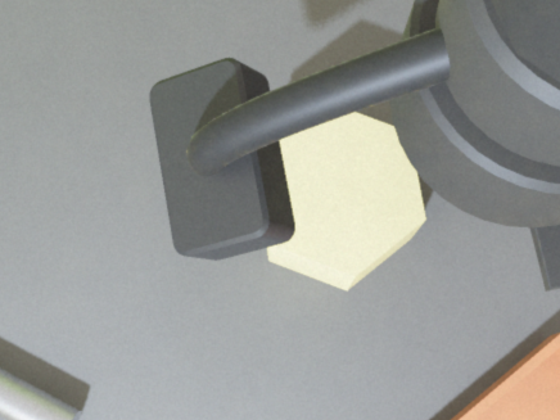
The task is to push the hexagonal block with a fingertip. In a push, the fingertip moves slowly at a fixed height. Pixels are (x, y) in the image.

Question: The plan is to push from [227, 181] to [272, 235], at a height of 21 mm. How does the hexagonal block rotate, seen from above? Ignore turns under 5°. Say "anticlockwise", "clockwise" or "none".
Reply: anticlockwise
